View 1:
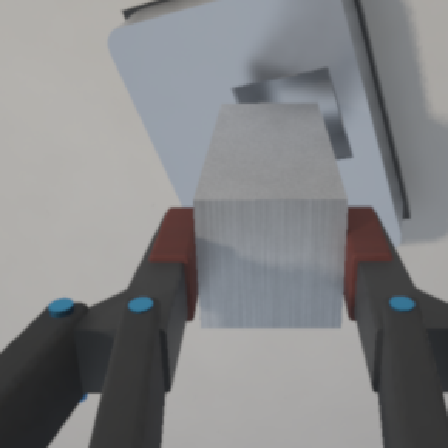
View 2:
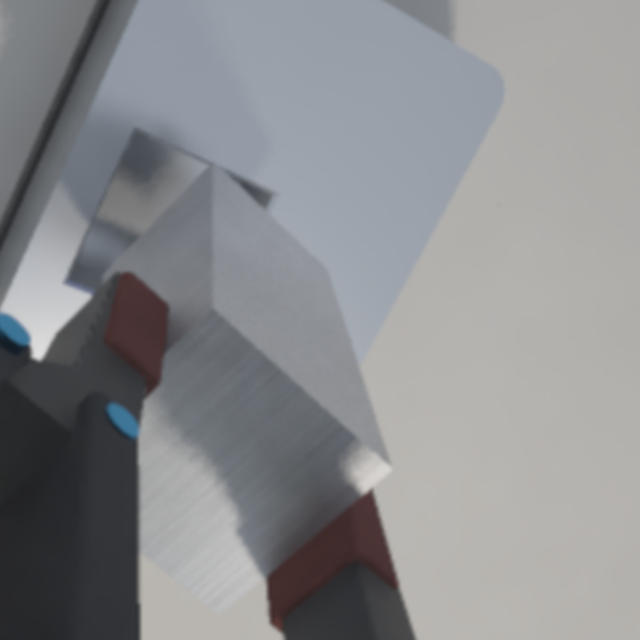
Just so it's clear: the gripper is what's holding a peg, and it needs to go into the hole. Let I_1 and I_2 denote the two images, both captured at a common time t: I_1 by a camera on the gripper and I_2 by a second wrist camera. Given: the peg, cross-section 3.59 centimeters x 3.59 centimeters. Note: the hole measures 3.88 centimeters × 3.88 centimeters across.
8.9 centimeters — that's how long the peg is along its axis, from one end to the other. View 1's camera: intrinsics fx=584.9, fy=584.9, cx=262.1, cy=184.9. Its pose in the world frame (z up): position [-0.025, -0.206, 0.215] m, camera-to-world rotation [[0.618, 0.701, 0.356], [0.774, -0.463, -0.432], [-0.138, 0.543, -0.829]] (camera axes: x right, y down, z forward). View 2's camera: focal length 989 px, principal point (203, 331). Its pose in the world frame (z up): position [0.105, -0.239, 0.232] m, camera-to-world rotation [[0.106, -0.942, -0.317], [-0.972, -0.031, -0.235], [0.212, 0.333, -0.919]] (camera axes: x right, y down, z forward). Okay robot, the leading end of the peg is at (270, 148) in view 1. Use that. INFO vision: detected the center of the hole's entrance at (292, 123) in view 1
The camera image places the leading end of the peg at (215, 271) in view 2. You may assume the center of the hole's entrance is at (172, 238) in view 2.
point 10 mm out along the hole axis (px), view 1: (288, 135)
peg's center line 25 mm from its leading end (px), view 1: (270, 172)
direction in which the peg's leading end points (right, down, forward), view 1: [0.01, -0.38, 0.92]
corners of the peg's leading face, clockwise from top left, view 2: (213, 160), (327, 269), (217, 372), (104, 273)
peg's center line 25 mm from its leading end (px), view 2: (215, 311)
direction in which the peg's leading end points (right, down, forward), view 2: [0.01, -0.38, 0.92]
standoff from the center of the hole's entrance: 19.2 mm
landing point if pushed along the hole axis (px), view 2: (191, 246)
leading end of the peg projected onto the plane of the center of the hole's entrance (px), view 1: (280, 124)
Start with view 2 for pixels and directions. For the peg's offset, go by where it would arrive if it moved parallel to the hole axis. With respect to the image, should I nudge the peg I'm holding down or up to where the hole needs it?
up
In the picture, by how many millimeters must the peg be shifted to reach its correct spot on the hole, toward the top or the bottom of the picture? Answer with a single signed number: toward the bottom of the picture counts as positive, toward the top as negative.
-2.7 mm
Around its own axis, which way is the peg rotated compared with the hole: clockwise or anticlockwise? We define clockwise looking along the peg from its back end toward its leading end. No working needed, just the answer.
clockwise
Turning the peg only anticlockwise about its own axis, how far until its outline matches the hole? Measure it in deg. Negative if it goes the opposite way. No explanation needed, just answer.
16
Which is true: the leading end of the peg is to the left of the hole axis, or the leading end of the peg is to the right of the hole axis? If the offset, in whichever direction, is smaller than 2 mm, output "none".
right
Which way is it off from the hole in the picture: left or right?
Right
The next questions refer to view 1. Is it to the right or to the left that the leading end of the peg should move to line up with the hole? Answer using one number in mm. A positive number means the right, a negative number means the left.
4.4
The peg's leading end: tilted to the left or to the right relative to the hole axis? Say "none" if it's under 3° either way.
left
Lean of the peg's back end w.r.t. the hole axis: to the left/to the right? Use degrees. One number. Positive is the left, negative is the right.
-8
